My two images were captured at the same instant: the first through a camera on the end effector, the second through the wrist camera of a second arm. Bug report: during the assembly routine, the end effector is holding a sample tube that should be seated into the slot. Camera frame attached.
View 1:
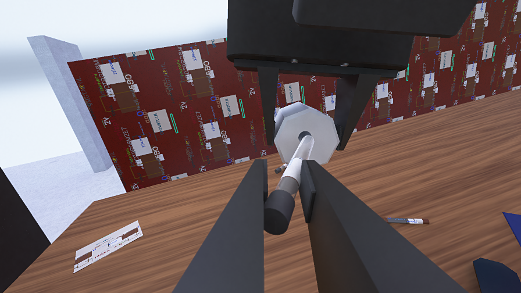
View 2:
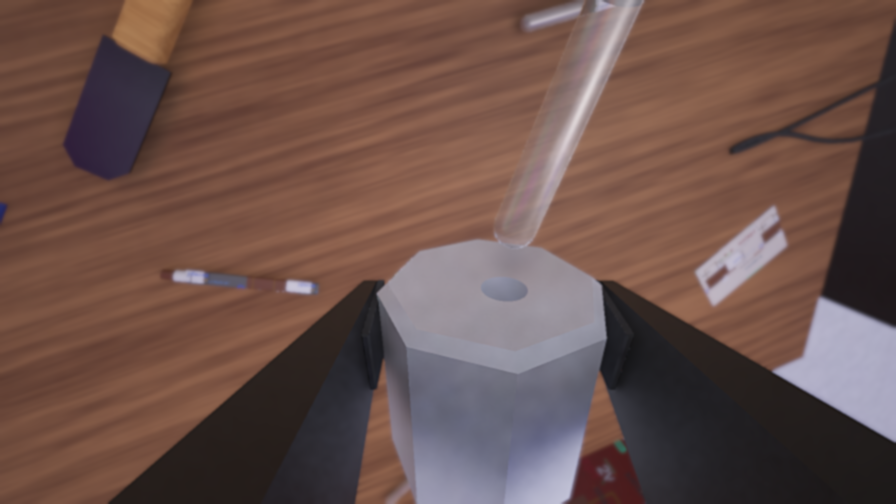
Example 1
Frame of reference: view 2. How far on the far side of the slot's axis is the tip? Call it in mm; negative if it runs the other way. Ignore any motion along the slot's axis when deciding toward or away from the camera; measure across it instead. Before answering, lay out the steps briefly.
View 2: tip at (506, 245), slot at (504, 288)
View 1: tip at (308, 139), slot at (304, 137)
Let g be the gap along the axis, d the offset away from view 2's camera, and s the offset to the right in view 2
s ≈ -0.1 mm
In view 2 it looks 8.4 mm out along the axis: 0.86 g + 0.52 d = 8.4
In view 1 it looks 1.2 mm across the axis (right is positive): -0.79 d - 0.61 s = 1.2
Solving: g = 10.6 mm, d = -1.4 mm
Answer: -1.4

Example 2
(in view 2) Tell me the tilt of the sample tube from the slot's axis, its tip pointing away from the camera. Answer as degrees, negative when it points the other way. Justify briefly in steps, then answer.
If it were straight, the sample tube would be seen about 66° from end-on
It's seen about 73° from end-on
Its tail end leans 73 - 66 = 7° farther from the camera, so its tip points closer to the camera
Answer: -7

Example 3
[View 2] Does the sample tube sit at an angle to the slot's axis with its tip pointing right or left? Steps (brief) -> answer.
Tip at (506, 245)
30 mm back along its center line: (575, 88)
If it were straight, that would be at (519, 77)
The difference has a component of 58.8 px right
At about 6.24 px/mm, that's 58.8 / 6.24 = 9.4 mm
Its tail end leans asin(9.4 / 30) = 18° that way, so its tip points left
Answer: Left
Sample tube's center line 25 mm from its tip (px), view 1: (303, 151)
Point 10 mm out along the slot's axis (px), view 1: (307, 141)
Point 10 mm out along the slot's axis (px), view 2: (507, 246)
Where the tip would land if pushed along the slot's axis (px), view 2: (503, 291)
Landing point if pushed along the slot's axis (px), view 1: (305, 135)

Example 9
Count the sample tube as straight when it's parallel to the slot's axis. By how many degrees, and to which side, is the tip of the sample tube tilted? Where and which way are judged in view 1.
19° to the right

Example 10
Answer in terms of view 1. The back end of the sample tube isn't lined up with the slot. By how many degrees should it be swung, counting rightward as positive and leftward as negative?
+19°
